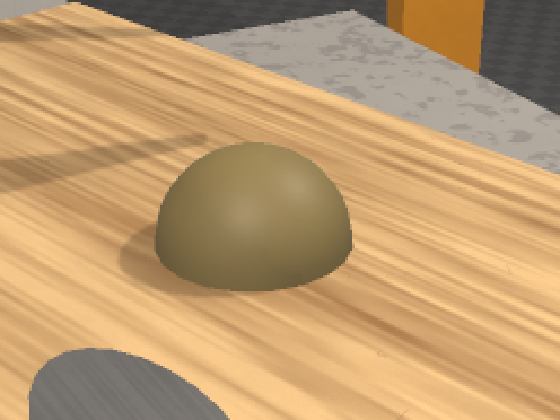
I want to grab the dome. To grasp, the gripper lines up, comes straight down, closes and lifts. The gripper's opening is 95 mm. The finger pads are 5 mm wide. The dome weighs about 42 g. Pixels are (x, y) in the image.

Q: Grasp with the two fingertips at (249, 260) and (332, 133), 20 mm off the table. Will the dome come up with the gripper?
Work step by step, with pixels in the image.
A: Way in: clear.
The fingers overlap it by 10 mm from their tips.
They meet a corner or a slope.
That's too steep for friction to hold.
Answer: No
